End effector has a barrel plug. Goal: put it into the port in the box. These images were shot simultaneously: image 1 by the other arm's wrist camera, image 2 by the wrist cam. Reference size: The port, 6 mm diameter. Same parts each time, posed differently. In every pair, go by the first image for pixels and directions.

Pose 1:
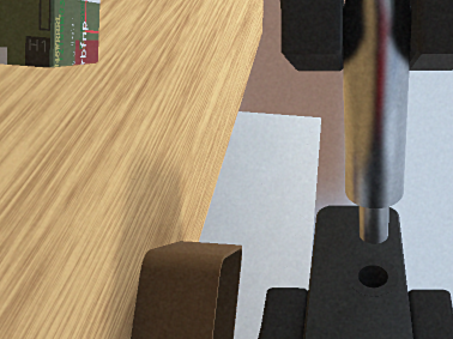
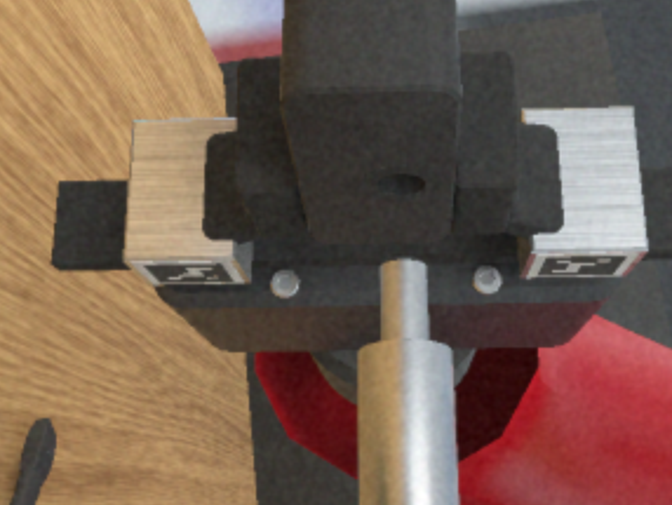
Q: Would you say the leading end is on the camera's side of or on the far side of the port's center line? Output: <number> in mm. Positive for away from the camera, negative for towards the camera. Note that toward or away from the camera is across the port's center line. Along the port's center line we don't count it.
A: 0

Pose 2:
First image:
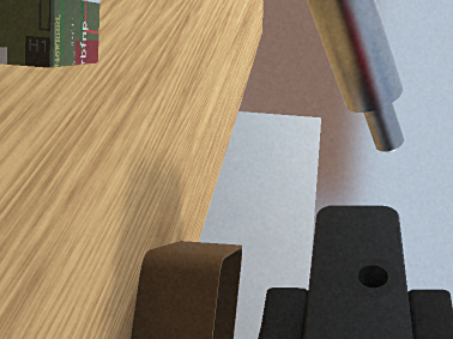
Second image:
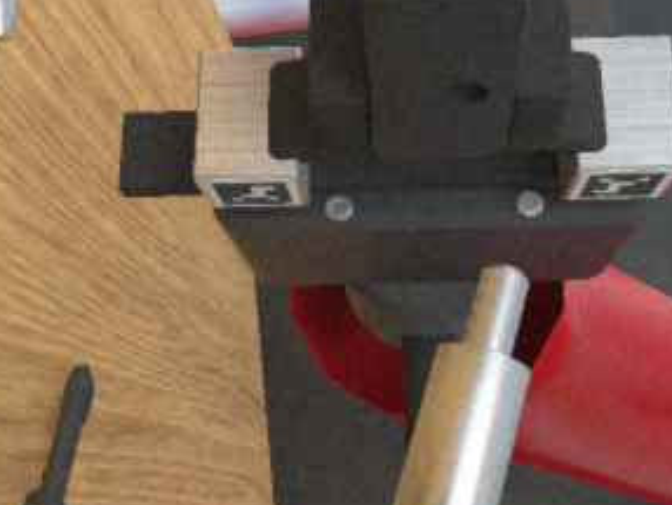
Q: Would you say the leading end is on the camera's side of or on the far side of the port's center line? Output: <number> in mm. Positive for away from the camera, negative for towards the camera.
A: 6

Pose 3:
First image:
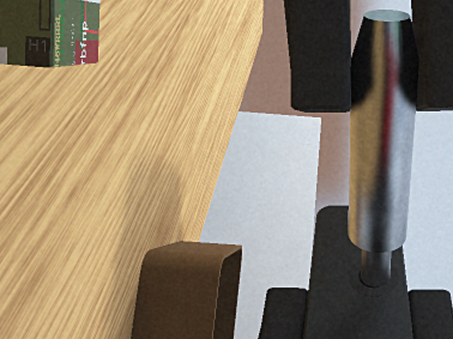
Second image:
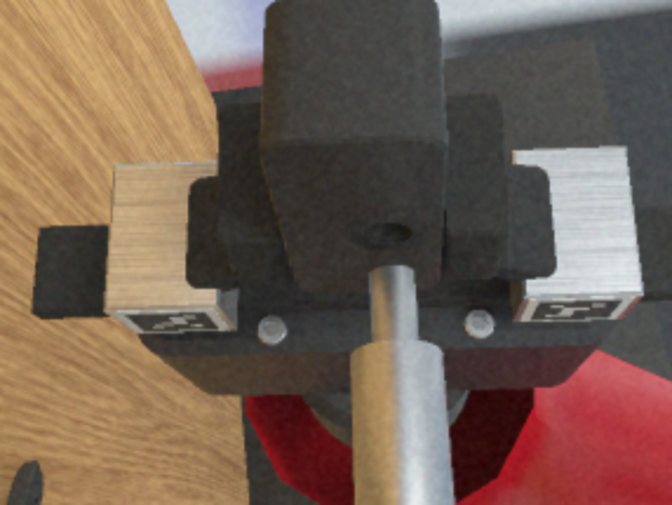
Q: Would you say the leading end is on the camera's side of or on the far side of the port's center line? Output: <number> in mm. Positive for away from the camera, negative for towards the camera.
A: -4

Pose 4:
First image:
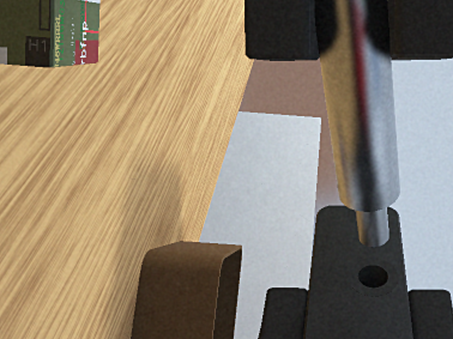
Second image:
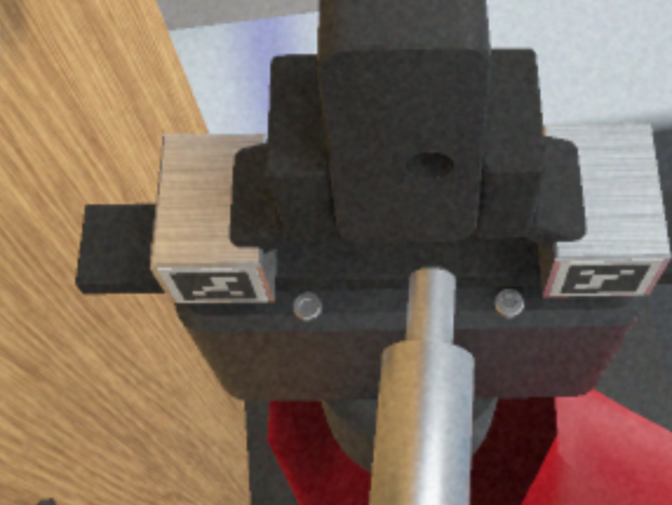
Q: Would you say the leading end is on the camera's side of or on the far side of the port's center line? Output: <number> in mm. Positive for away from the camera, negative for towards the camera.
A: -4

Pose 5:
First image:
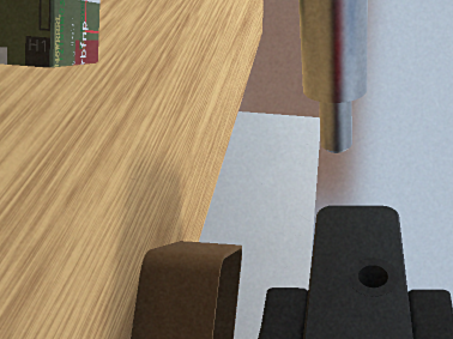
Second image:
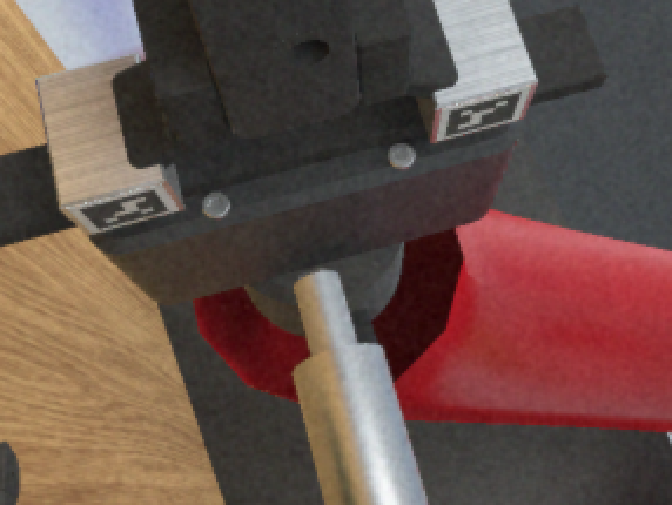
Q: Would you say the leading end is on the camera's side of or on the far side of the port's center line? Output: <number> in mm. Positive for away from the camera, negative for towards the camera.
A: 0

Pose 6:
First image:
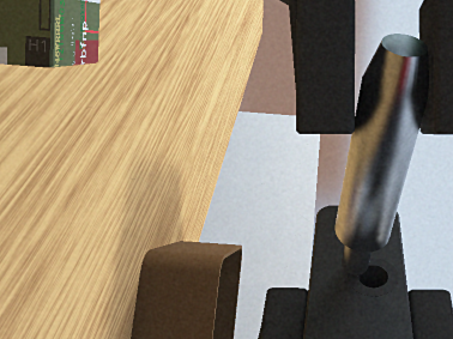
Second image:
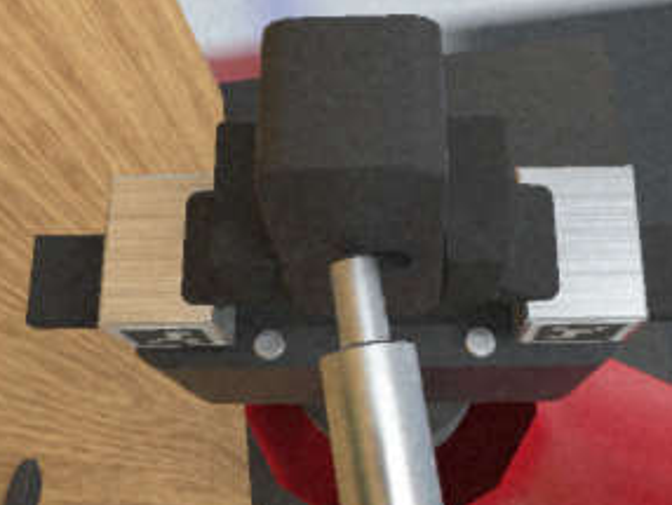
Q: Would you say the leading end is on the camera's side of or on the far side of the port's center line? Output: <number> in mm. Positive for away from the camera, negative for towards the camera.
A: 2
